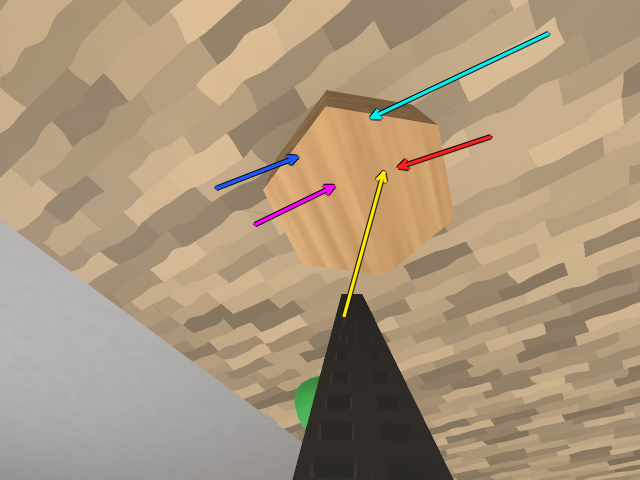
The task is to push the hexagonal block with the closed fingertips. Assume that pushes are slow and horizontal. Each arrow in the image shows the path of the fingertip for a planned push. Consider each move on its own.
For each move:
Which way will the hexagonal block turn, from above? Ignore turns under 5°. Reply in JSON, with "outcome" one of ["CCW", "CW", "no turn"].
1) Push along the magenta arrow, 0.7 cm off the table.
{"outcome": "no turn"}
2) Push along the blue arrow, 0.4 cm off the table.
{"outcome": "CW"}
